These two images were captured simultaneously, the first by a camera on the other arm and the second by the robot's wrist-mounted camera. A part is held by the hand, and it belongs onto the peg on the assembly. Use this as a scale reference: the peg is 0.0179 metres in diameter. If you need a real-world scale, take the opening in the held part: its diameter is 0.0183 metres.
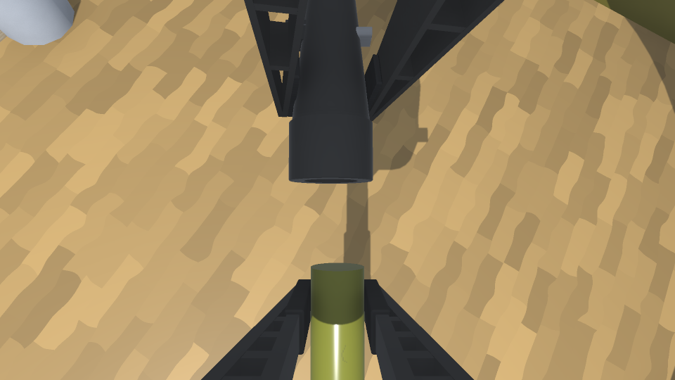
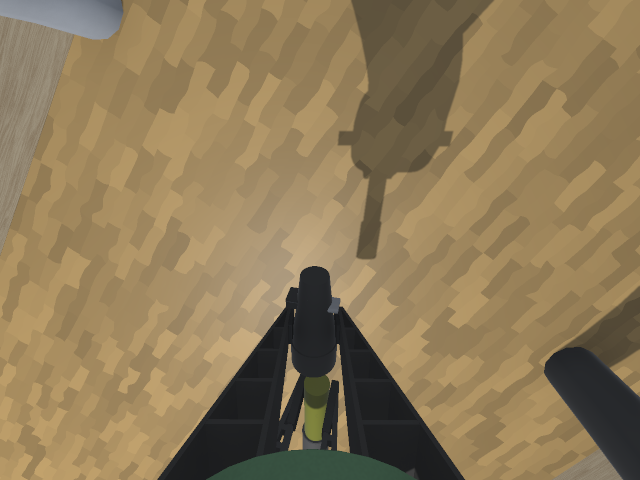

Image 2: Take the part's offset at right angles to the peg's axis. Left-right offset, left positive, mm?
2.3 mm
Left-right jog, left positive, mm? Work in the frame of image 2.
-2.3 mm
